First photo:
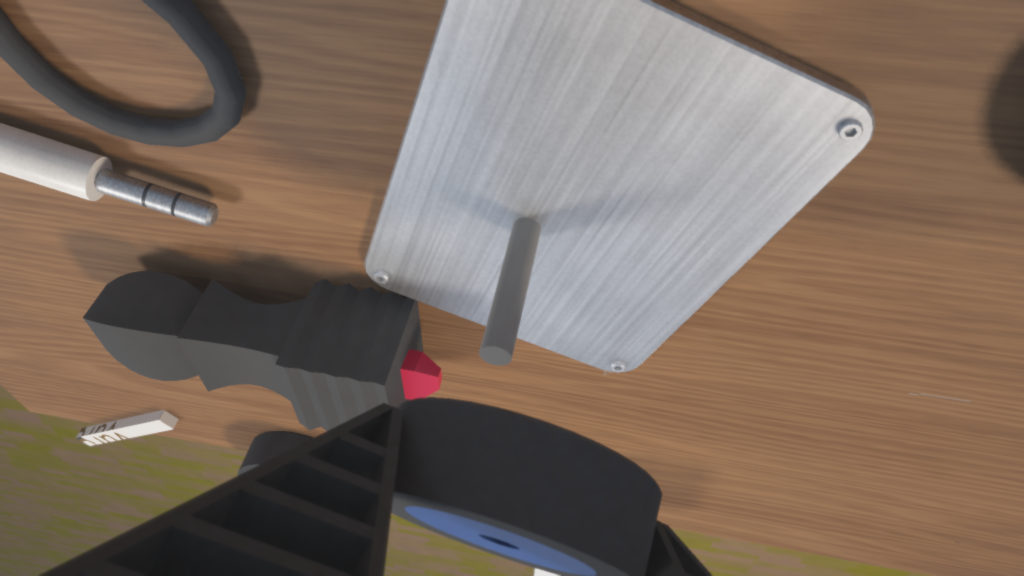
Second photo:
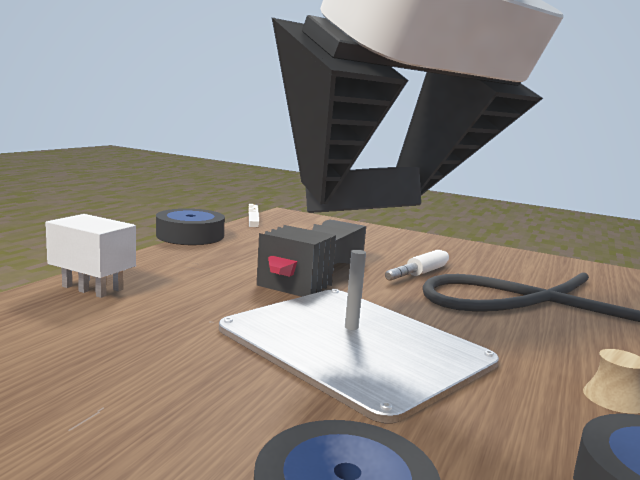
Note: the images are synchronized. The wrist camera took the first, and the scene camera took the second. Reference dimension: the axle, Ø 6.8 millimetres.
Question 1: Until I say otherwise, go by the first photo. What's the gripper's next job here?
Swing the gripped pulley's tail end 6° to the right and 13° nearer to the camera, pivoting on its leading end. Move the gripped pulley 9.7 mm to the left and 5.4 mm further from the camera. Then guide it straight on.
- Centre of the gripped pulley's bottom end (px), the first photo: (526, 453)
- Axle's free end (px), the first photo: (495, 356)
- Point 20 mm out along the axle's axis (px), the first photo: (473, 444)
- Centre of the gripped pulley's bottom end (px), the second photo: (364, 209)
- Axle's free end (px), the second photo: (358, 251)
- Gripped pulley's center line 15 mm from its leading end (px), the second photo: (361, 174)
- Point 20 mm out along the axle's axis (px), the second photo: (362, 208)
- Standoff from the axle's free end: 22.1 mm
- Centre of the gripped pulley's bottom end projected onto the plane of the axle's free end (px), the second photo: (359, 258)
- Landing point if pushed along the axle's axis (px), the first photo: (545, 352)
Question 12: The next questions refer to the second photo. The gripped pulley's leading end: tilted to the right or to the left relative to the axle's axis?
Right
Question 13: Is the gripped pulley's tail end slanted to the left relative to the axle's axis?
Yes
